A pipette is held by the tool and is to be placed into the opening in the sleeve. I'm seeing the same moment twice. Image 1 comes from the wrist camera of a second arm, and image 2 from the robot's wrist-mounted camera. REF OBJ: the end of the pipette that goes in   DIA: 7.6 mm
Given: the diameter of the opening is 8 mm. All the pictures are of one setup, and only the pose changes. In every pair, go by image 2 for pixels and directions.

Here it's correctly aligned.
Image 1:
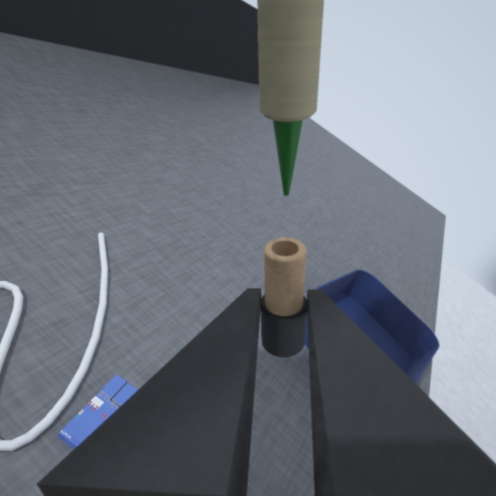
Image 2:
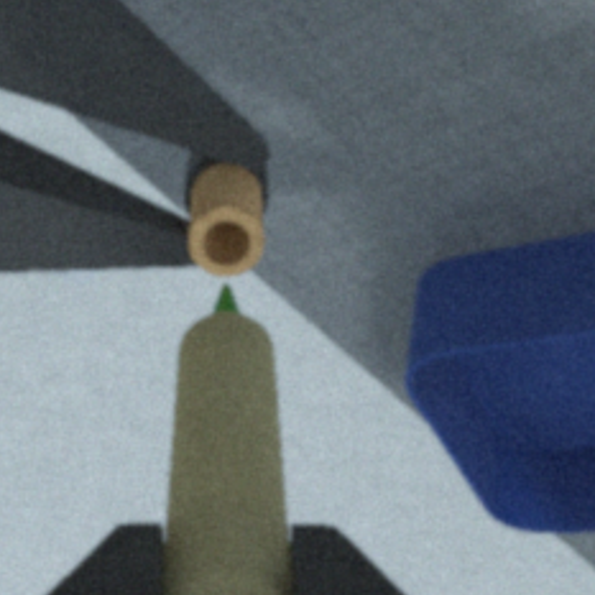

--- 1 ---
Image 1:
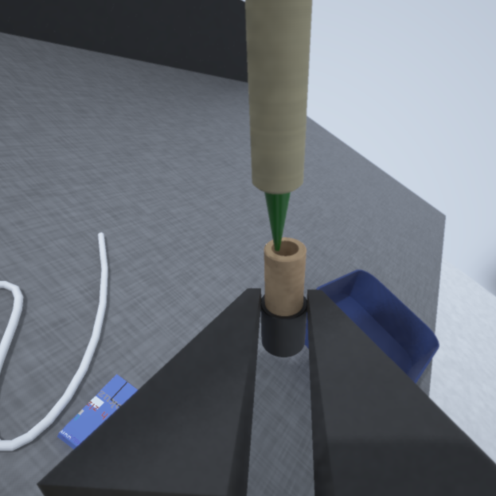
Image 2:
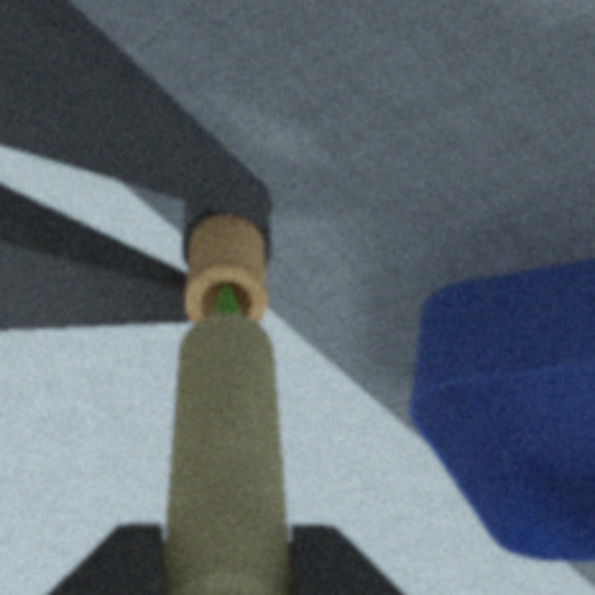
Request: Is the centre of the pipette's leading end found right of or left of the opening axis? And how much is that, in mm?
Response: 0.0 mm

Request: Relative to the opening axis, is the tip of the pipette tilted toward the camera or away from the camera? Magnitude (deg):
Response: 0.0°

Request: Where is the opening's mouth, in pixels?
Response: [226, 304]

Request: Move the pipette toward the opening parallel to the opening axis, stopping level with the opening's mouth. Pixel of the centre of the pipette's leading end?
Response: [226, 289]

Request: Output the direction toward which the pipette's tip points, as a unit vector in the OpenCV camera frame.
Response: [0.05, -0.51, 0.86]

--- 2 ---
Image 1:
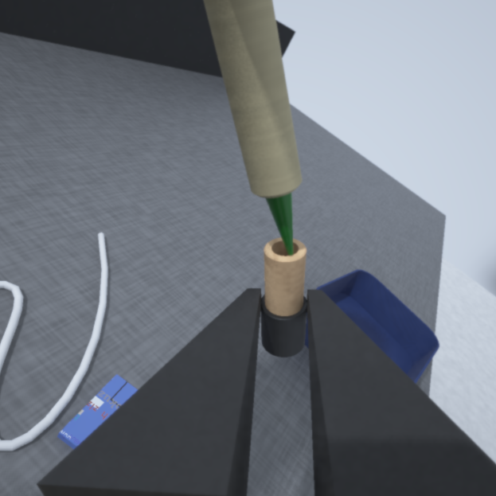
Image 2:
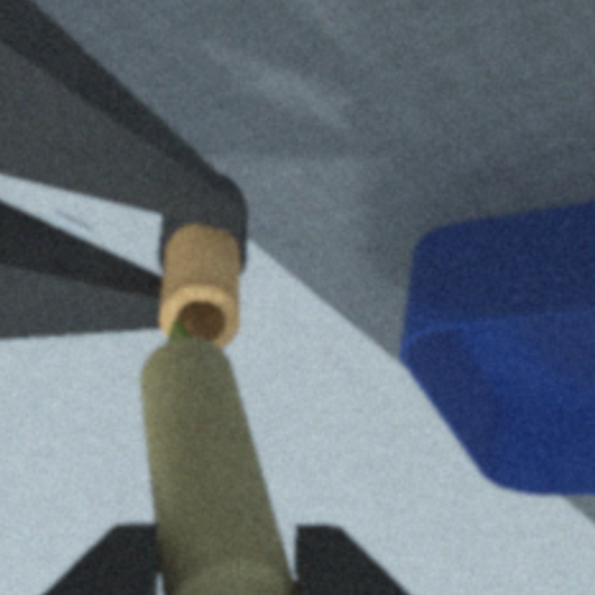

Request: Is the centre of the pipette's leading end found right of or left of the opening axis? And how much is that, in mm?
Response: Left, 3.7 mm

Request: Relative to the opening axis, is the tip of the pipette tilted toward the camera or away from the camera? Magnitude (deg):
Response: Away, 9.9°

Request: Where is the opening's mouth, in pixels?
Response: [200, 322]

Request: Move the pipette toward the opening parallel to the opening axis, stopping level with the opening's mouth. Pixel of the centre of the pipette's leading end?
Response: [175, 322]

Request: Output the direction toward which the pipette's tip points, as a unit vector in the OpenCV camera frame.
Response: [-0.05, -0.43, 0.90]
